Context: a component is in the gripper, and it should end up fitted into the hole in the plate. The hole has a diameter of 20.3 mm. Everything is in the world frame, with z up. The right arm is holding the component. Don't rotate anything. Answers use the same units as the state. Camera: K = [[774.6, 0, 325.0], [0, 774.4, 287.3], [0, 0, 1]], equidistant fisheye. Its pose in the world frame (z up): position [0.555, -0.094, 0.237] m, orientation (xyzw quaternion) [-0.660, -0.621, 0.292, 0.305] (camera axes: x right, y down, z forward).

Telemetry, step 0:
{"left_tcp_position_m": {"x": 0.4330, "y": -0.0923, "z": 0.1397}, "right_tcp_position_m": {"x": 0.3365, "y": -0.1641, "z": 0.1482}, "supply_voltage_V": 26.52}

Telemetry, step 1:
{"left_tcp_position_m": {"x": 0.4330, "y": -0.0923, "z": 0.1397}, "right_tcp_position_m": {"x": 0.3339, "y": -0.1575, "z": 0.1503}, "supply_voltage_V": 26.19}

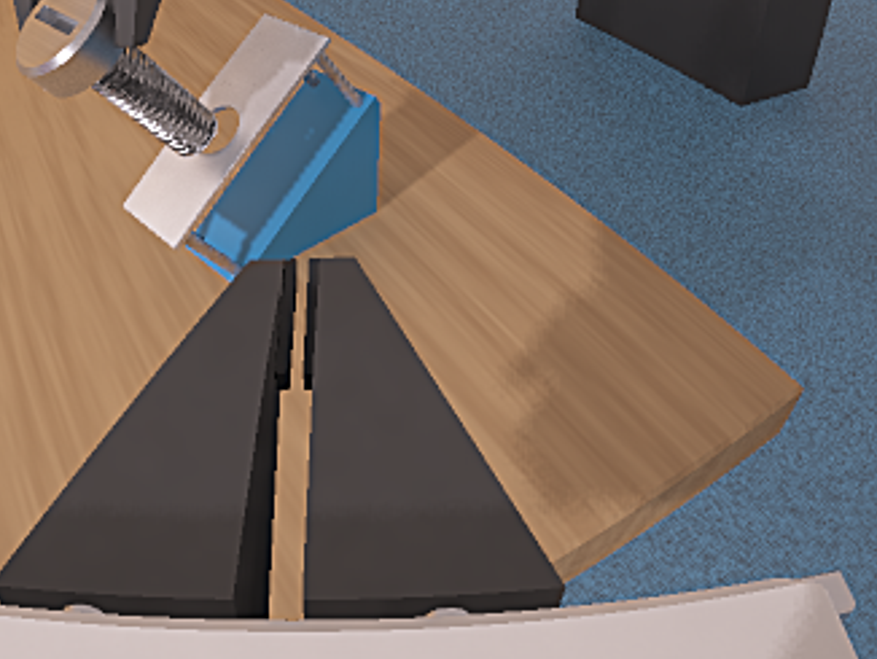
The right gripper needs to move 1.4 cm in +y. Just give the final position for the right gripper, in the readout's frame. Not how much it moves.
{"x": 0.3339, "y": -0.1435, "z": 0.1503}
